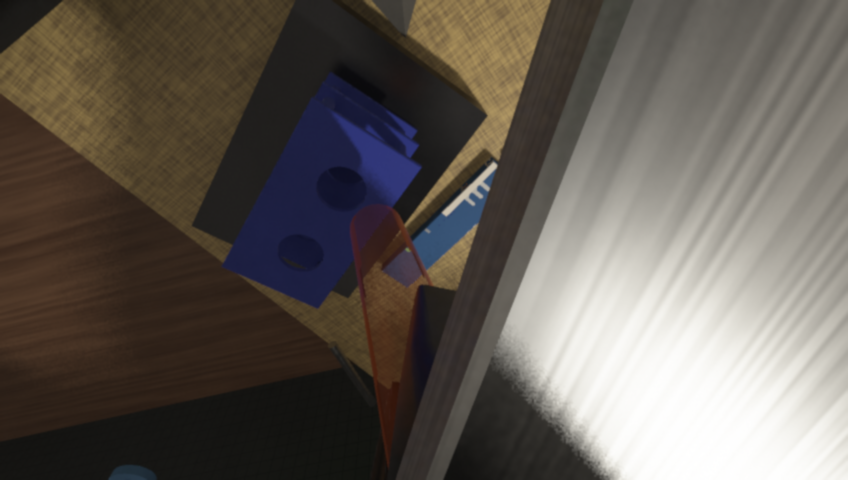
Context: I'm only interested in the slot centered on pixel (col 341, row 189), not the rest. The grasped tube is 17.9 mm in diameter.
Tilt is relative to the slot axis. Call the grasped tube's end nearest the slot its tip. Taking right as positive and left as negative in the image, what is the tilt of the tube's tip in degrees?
-8°

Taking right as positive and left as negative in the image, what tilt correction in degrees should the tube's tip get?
8°

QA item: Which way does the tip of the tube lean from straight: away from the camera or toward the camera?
The tip leans 10° away from the camera.

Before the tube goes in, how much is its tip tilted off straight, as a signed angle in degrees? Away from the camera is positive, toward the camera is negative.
+10°

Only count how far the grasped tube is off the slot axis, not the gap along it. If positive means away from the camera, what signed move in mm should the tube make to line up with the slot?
-1.7 mm

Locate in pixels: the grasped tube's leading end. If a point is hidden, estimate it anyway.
x=376, y=228

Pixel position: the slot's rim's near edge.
x=344, y=167

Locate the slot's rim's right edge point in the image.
x=366, y=194

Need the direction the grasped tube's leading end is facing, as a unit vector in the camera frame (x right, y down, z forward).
[-0.22, -0.40, 0.89]

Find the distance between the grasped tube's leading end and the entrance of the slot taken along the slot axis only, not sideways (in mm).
19.9 mm

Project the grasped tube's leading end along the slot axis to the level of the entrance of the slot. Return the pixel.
x=378, y=201

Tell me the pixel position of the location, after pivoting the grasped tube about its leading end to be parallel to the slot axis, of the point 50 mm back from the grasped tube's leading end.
x=366, y=338
